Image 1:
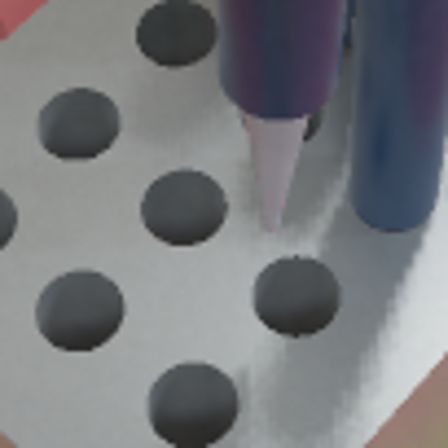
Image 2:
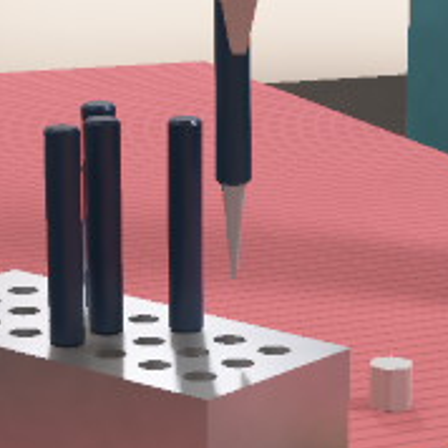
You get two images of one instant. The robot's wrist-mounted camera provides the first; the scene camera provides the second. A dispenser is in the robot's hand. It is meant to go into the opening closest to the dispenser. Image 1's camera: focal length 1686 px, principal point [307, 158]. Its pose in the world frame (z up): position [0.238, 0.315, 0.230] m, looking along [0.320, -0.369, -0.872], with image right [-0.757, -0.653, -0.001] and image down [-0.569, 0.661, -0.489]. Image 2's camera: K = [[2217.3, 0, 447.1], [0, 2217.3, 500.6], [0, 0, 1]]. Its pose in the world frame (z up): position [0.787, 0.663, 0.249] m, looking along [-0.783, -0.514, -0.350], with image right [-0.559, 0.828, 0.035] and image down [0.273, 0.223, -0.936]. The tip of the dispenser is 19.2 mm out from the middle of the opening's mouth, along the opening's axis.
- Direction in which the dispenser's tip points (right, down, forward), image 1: [-0.04, 0.49, 0.87]
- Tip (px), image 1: [271, 227]
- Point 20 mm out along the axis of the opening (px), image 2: [229, 274]
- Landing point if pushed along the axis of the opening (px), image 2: [233, 342]
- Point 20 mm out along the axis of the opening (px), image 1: [294, 213]
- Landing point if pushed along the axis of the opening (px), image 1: [274, 305]
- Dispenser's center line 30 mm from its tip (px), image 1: [278, 66]
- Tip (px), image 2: [233, 279]
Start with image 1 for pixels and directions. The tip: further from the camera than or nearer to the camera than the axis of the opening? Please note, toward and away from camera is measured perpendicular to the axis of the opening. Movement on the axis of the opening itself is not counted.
Nearer
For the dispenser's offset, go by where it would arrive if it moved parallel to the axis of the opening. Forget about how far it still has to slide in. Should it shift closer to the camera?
No
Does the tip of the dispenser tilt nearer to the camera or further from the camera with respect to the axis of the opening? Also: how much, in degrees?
0 degrees
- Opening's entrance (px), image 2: [229, 339]
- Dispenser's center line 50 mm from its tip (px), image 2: [232, 109]
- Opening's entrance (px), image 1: [296, 295]
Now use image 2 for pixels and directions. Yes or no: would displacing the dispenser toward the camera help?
No
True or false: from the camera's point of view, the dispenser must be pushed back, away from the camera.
True
